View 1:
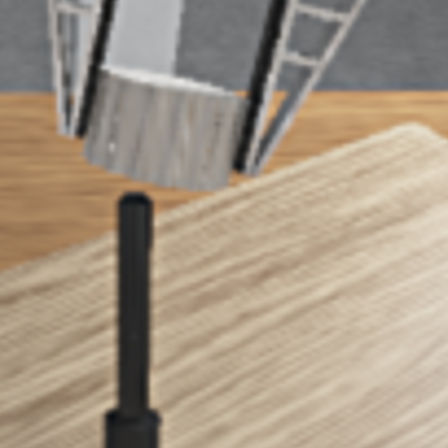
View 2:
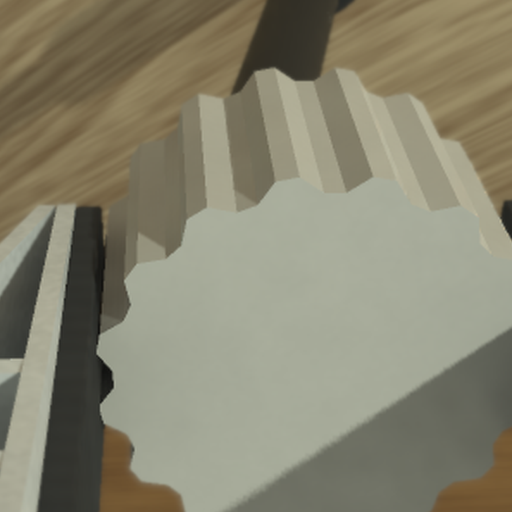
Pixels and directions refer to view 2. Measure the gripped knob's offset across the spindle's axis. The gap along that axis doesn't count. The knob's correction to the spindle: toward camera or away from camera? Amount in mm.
Toward camera, 4 mm.
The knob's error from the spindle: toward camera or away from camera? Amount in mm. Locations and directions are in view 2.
Away from camera, 4 mm.
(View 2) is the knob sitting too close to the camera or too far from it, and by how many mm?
too far from the camera, 4 mm
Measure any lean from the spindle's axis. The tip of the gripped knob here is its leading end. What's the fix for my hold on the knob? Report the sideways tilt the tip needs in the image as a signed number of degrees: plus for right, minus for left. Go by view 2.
11°
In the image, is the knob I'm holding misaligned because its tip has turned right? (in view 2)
No
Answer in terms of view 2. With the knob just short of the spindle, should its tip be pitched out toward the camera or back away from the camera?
Out toward the camera
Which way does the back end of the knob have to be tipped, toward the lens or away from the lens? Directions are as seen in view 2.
Away from the lens
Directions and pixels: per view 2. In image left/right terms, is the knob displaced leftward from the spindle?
No
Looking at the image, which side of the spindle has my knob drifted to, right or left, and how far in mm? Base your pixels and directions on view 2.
Right, 6 mm
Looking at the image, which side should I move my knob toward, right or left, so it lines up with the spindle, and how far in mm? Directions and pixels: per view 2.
Left, 6 mm
